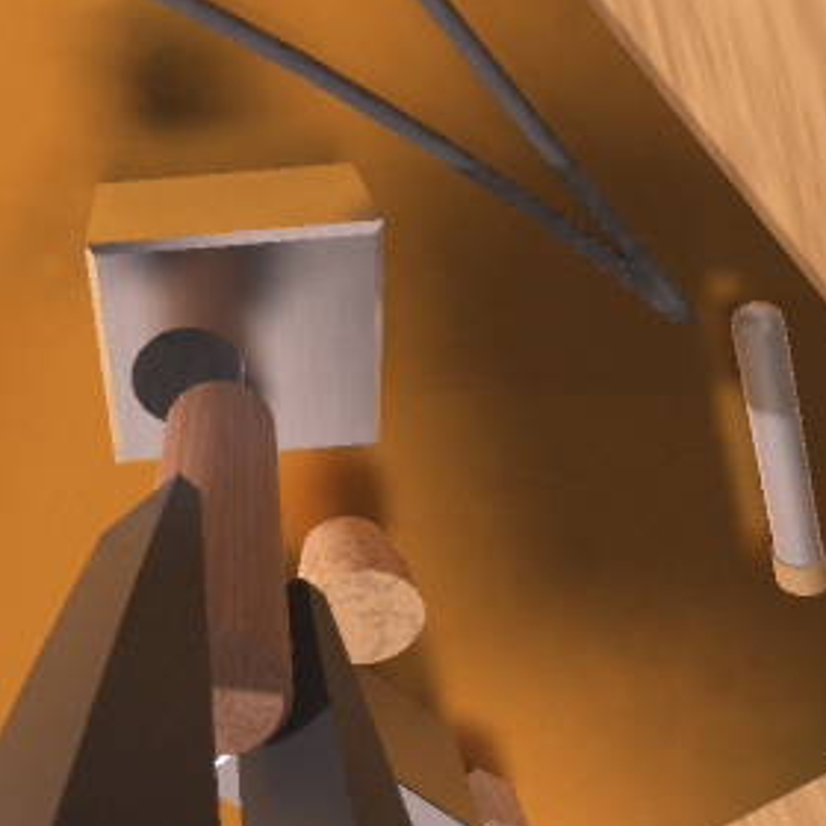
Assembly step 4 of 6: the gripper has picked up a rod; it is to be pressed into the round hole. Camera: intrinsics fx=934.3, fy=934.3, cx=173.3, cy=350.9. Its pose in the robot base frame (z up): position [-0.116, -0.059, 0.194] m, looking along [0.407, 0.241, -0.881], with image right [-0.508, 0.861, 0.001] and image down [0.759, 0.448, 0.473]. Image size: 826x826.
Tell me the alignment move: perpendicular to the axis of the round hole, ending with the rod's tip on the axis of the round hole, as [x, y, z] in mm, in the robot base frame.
[-5.9, -11.0, 0.0]
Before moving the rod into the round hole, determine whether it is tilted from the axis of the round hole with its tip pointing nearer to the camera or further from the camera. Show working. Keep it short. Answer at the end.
Tip at (220, 427)
50 mm back along its center line: (212, 583)
If it were straight, that would be at (235, 608)
The difference has a component of 24.4 px nearer to the camera
At about 5.05 px/mm, that's 24.4 / 5.05 = 4.8 mm
Its back end leans asin(4.8 / 50) = 6° that way, so its tip points further from the camera
Answer: further
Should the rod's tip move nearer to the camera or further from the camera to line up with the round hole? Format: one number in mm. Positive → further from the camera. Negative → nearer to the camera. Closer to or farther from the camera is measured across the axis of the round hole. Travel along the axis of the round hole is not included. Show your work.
Tip at (220, 427), round hole at (188, 378)
Gap along the axis ≈ 1.3 mm
Pushed straight in, it lands at (220, 424)
Its miss has a component of 47.9 px further from the camera
Scale that way ≈ 4.35 px/mm
Offset = 47.9 / 4.35 = 11.0 mm
Answer: -11.0
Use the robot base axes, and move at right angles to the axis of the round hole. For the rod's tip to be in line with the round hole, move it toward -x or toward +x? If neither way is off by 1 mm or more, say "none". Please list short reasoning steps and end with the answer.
Move to the right ≈ -5.8 mm, along [-0.56, 0.83, 0.00]
Move further from the camera ≈ -11.0 mm, along [0.83, 0.56, 0.00]
x: -5.8 × -0.56 + -11.0 × 0.83 = -5.9 mm
Answer: -x
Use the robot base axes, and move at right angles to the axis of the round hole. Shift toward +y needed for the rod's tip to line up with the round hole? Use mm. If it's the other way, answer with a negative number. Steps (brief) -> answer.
Move to the right ≈ -5.8 mm, along [-0.56, 0.83, 0.00]
Move further from the camera ≈ -11.0 mm, along [0.83, 0.56, 0.00]
y: -5.8 × 0.83 + -11.0 × 0.56 = -11.0 mm
Answer: -11.0
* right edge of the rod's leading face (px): (269, 426)
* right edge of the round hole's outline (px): (245, 375)
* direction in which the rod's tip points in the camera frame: [0.07, -0.39, 0.92]
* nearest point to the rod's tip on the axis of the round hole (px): (188, 381)
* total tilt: 7°
